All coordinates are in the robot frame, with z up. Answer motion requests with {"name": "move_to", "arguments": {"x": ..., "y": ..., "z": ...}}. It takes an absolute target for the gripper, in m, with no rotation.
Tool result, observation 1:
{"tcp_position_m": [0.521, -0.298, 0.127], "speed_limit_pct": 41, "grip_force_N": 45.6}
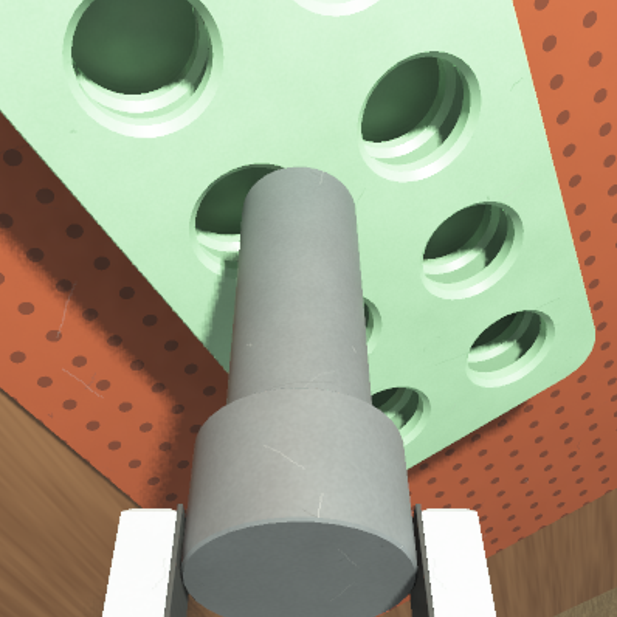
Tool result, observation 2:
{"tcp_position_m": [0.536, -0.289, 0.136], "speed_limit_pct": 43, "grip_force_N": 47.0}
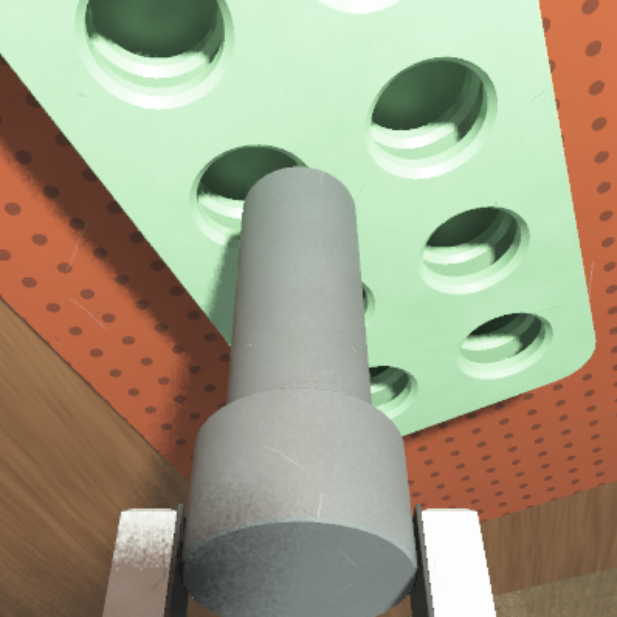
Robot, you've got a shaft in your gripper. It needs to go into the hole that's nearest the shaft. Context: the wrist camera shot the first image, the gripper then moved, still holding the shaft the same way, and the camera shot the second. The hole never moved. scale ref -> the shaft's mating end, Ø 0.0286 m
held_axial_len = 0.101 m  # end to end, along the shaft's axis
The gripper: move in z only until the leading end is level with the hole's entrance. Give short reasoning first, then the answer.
Now at [0.536, -0.289, 0.136]
Move by [0.000, 0.000, -0.015]
x: 0.536 + 0.000 = 0.536
y: -0.289 + 0.000 = -0.289
z: 0.136 - 0.015 = 0.121
=> {"name": "move_to", "arguments": {"x": 0.536, "y": -0.289, "z": 0.121}}
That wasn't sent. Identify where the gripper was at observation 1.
[0.521, -0.298, 0.127]
